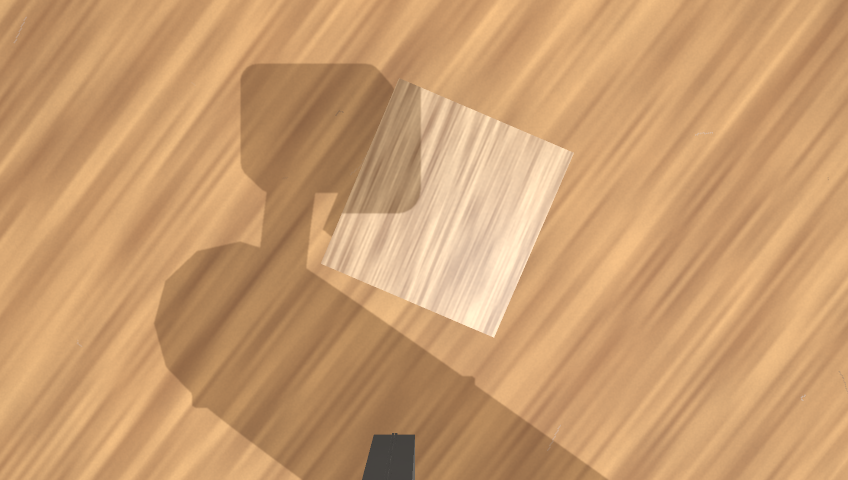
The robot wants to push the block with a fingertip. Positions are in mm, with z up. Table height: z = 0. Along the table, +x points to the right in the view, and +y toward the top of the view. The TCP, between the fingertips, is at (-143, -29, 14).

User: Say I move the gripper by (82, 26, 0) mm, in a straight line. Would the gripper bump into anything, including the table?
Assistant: No.

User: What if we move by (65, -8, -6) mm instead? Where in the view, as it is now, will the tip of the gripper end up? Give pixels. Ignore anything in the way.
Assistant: (602, 473)

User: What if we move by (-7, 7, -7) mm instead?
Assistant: (372, 426)

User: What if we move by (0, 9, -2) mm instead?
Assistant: (395, 424)
